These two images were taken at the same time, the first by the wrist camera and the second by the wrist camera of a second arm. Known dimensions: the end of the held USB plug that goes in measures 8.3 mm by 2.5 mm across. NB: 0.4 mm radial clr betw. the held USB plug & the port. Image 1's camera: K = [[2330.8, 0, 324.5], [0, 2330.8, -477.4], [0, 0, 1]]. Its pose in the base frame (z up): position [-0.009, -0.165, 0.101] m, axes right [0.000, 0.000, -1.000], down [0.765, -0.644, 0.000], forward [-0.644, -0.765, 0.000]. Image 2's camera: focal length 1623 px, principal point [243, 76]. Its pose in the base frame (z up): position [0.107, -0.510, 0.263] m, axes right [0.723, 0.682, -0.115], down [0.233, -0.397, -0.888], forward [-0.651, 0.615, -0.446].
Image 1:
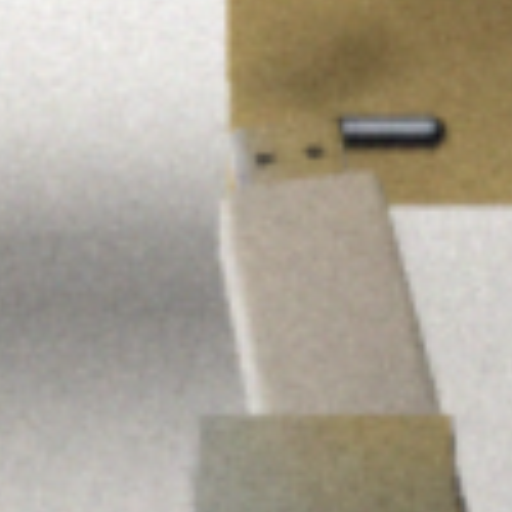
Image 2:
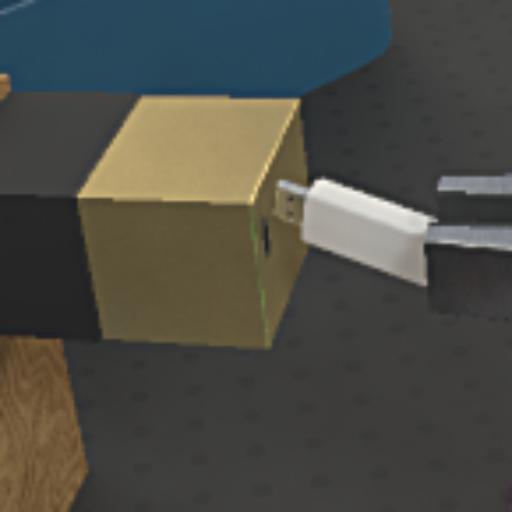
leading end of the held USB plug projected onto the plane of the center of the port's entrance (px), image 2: [264, 197]
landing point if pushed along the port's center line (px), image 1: [282, 109]
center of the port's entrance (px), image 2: [266, 237]
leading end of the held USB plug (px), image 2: [277, 197]
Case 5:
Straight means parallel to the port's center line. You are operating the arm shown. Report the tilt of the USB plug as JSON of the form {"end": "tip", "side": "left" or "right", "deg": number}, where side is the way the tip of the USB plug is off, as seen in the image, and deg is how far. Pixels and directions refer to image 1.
{"end": "tip", "side": "left", "deg": 11}
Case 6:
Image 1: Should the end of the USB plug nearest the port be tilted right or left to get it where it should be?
right
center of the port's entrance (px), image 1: [387, 132]
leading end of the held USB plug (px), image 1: [281, 131]
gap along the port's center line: 0.0027 m
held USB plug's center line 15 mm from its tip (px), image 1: [320, 302]
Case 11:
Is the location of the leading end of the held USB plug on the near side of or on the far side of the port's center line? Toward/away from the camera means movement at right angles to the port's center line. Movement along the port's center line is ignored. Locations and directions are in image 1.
near side
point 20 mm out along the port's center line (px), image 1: [395, 314]
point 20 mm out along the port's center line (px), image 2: [368, 241]
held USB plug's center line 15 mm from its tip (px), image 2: [348, 223]
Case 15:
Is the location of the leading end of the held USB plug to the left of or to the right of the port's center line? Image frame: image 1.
left
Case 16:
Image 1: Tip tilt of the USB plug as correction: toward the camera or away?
As correction, the tip should be tilted 14° away from the camera.
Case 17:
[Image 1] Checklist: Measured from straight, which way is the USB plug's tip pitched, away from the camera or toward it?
The tip is pitched 14° toward the camera.
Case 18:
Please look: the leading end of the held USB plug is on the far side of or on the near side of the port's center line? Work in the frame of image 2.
near side
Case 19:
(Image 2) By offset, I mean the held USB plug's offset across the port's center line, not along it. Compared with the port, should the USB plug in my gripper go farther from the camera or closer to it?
It should go farther from the camera.
